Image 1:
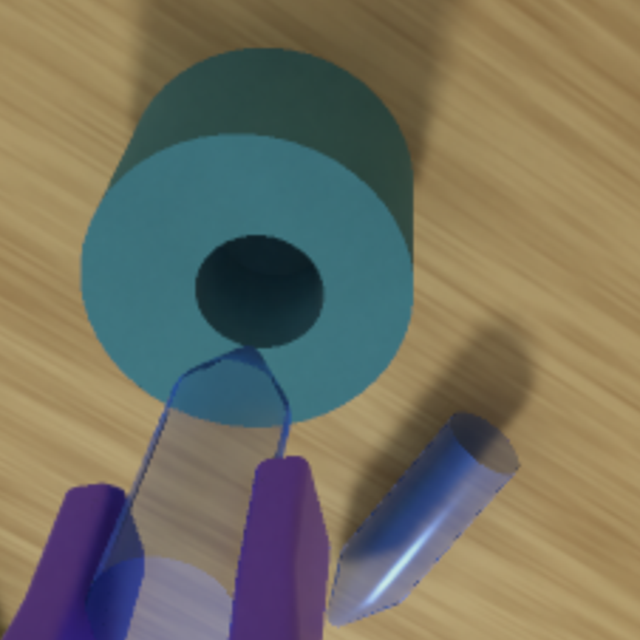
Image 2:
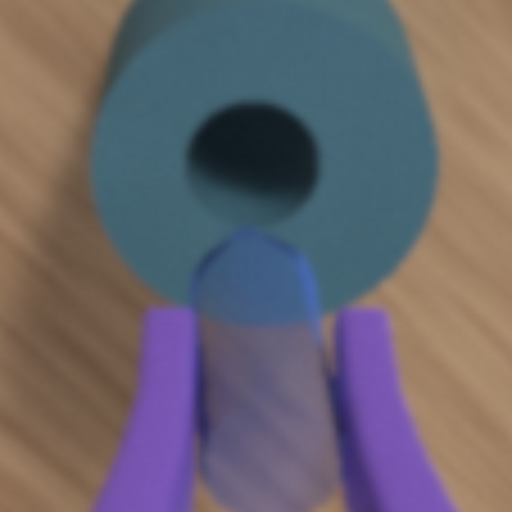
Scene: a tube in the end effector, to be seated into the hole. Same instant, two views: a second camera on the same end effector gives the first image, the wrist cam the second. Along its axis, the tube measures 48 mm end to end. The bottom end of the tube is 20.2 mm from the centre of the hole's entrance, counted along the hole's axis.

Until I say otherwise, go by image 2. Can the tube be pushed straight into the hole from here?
Not yet. Tilt the tube's rear end 2° left and 3° towards the camera, pivoting on its tip. Shift the tube 0.0018 m towards the camera. Then guide it straight in.
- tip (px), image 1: [247, 358]
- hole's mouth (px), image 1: [259, 292]
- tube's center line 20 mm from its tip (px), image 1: [218, 448]
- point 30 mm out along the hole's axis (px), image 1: [234, 416]
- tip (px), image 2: [246, 240]
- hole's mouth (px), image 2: [252, 165]
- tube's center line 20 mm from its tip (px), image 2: [256, 321]
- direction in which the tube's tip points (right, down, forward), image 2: [-0.04, -0.47, 0.88]
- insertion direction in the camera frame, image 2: [0.00, -0.43, 0.90]
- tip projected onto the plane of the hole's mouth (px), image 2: [244, 178]
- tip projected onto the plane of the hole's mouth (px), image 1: [263, 280]
